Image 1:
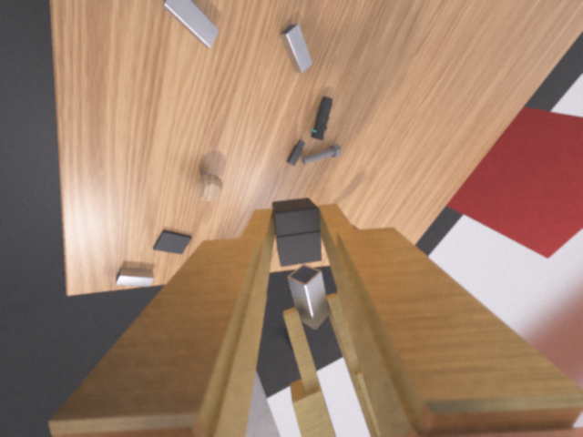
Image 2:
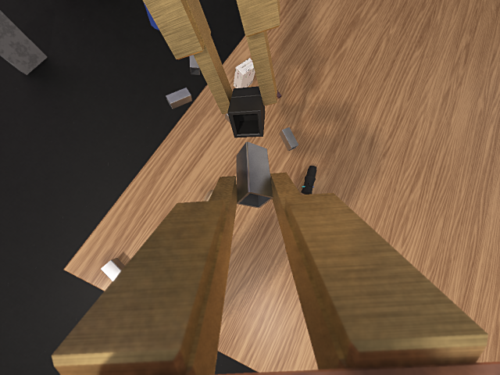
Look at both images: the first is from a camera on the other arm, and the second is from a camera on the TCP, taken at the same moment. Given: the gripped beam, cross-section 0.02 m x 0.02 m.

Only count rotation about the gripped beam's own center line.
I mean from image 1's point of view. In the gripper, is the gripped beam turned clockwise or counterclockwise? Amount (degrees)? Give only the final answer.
Counterclockwise, 31.7°
